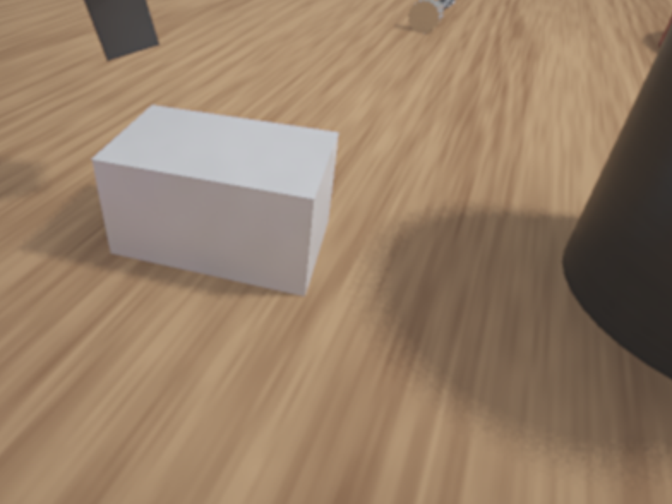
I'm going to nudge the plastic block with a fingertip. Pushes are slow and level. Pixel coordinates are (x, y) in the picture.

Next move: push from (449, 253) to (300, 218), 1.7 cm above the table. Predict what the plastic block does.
It slides along with almost no turn.
